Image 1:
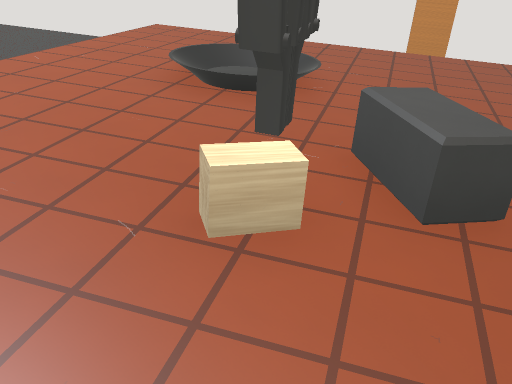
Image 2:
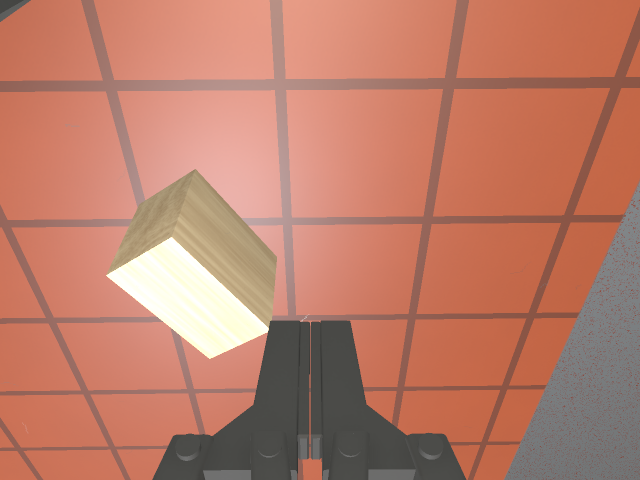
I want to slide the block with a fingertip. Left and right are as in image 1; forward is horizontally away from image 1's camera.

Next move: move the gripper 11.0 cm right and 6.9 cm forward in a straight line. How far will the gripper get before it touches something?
All the way
